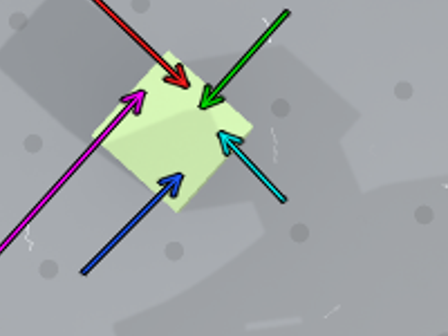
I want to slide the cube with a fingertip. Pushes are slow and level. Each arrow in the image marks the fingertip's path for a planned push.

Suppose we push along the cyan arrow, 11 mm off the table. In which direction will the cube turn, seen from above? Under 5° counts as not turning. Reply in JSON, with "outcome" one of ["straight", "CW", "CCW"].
{"outcome": "CCW"}
